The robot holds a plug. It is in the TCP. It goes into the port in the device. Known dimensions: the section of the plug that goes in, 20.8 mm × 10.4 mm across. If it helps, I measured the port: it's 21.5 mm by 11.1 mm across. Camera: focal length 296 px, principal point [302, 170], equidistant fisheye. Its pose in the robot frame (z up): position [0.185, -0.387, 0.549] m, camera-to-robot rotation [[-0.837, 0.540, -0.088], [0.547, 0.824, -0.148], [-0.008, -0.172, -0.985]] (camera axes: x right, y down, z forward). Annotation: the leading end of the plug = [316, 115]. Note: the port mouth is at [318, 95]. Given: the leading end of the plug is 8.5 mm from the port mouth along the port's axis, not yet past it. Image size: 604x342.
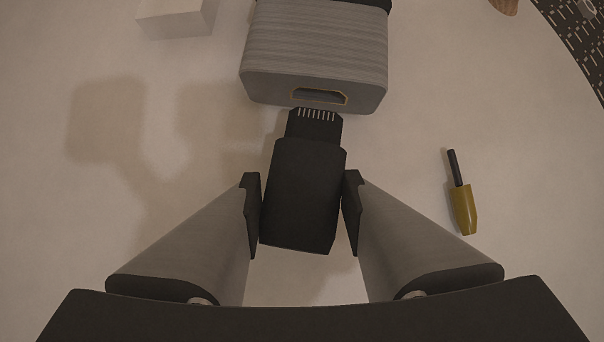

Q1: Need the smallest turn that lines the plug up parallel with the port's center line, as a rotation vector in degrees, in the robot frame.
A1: [-6, 5, 3]

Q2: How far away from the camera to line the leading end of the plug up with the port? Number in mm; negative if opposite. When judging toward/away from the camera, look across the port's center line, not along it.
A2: 0

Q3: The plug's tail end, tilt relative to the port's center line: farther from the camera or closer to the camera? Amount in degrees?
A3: Closer, 8°

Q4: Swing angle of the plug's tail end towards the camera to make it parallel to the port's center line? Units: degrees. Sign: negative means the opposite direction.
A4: -8

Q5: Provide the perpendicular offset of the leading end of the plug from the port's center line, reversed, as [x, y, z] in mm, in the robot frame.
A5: [0.0, 0.0, 0.2]

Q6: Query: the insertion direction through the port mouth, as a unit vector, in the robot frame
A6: [-0.64, -0.76, 0.00]

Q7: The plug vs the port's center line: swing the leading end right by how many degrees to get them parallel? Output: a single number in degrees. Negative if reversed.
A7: -3

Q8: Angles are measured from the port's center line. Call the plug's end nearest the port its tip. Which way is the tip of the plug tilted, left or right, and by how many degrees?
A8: Right, 3 degrees
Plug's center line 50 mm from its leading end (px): [293, 247]
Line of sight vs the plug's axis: 62°
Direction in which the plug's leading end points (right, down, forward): [0.17, -0.94, 0.30]
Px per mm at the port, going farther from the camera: 1.1
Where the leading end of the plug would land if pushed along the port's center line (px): [318, 95]
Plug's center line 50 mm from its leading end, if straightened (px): [300, 248]
